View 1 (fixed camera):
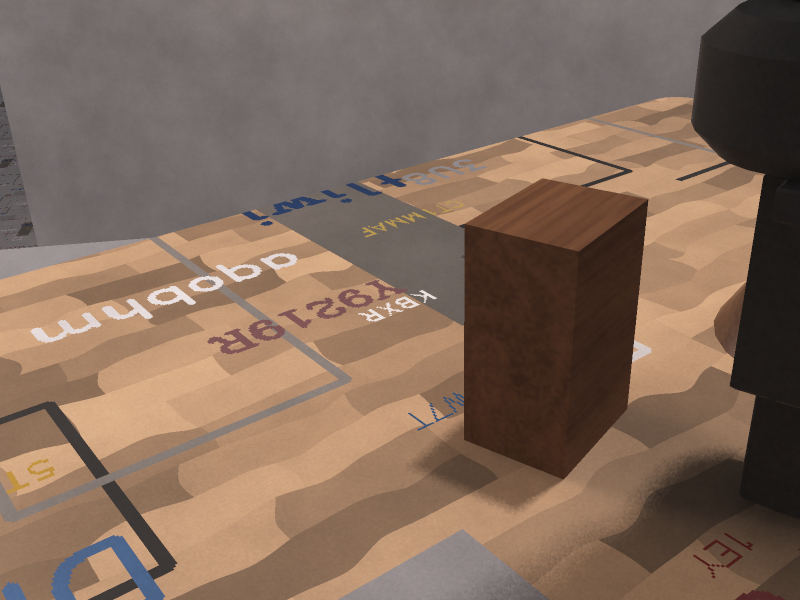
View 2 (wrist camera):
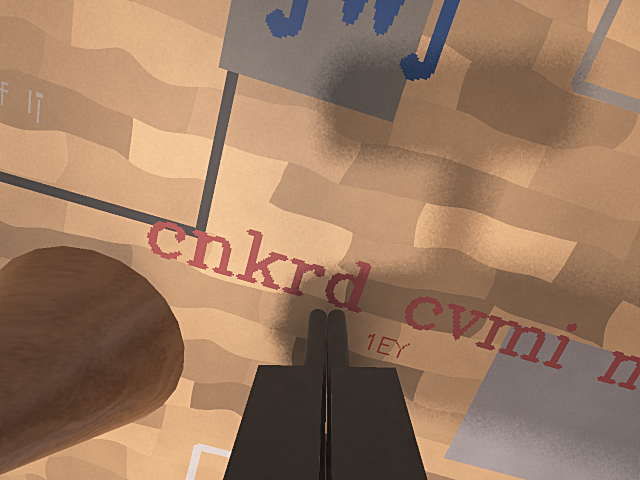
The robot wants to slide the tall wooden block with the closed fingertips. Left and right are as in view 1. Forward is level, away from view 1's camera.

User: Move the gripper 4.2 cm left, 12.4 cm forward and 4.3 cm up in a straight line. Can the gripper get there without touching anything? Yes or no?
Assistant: No
